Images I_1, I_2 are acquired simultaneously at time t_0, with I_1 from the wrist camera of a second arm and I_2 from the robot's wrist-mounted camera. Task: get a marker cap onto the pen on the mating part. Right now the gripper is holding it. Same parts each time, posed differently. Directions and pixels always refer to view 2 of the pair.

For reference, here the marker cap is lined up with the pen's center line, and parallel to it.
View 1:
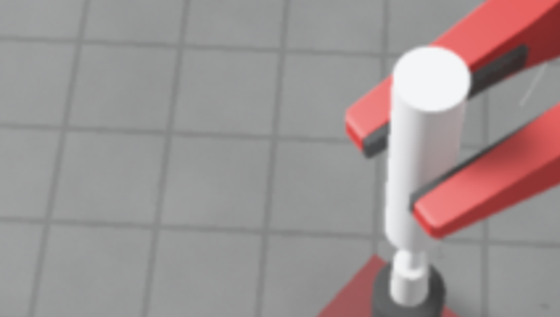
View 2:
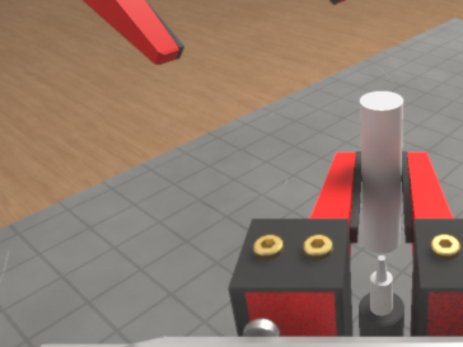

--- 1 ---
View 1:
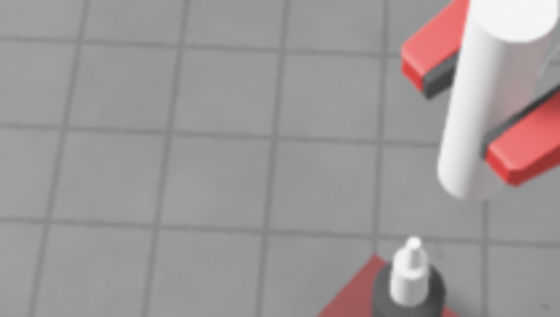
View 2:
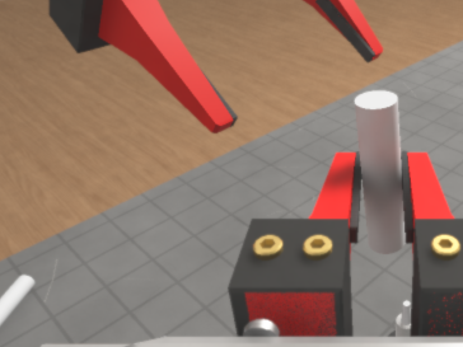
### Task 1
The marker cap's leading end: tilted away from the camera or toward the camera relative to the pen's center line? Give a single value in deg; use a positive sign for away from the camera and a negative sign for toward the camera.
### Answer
-1
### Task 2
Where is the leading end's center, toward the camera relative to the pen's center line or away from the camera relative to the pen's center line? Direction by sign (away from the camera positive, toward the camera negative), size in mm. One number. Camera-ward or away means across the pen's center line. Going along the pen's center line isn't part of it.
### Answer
-4.8
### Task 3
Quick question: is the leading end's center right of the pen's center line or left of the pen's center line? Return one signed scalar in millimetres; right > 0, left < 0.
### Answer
-6.4

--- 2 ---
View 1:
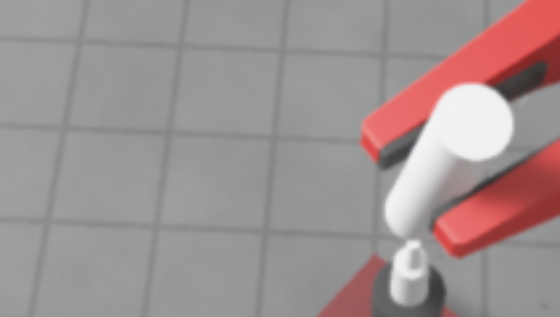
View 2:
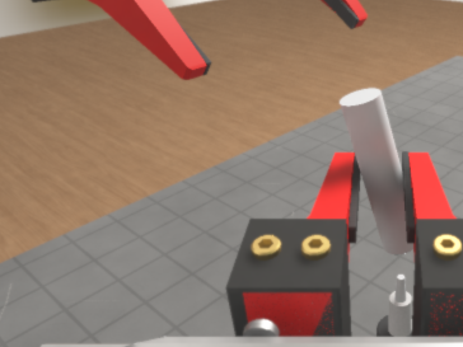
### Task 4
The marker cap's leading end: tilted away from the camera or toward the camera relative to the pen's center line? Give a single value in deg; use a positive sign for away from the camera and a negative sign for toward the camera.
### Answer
-1
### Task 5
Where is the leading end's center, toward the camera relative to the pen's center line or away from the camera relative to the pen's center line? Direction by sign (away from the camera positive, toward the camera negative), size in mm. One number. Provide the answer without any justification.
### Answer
0.3
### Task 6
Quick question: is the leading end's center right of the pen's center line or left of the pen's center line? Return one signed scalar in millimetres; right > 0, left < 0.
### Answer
0.0
